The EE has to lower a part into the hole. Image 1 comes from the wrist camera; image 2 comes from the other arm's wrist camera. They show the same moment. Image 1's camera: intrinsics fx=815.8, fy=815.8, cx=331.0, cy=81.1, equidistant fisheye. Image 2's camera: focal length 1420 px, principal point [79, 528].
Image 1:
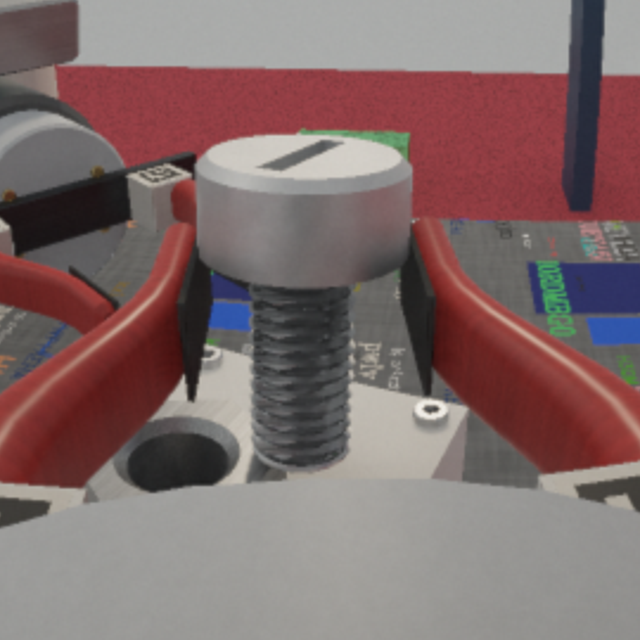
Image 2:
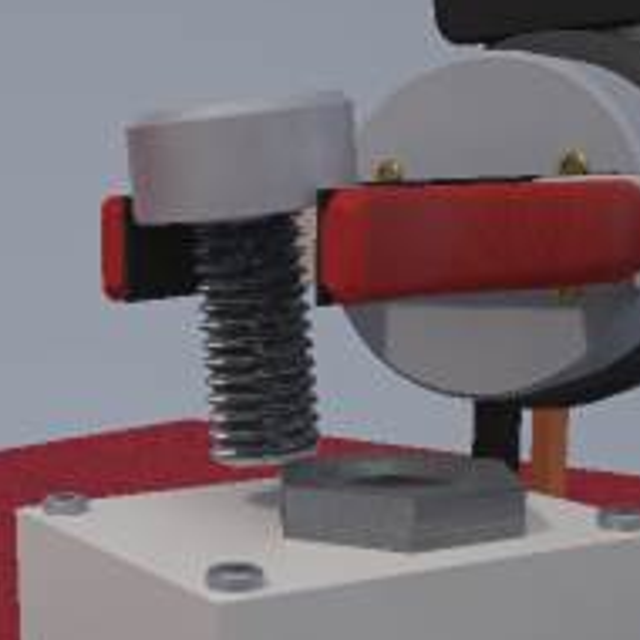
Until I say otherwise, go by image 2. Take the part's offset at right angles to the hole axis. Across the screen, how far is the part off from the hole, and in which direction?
18 mm to the left
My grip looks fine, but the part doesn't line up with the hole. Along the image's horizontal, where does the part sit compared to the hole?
To the left of it.
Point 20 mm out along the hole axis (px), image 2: [399, 321]
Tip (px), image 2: [266, 453]
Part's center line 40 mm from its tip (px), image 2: [242, 165]
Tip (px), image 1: [300, 447]
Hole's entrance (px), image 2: [396, 472]
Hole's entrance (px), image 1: [176, 453]
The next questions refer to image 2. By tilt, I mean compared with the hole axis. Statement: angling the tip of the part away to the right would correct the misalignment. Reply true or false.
false
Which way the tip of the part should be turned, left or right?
It should be turned to the left.
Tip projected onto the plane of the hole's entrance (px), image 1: [301, 451]
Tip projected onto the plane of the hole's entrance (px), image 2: [266, 459]
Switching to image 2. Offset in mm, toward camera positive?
-9 mm
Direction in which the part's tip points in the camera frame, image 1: [-0.02, 0.99, 0.14]
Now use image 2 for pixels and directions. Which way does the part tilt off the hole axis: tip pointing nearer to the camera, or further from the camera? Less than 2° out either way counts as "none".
Further
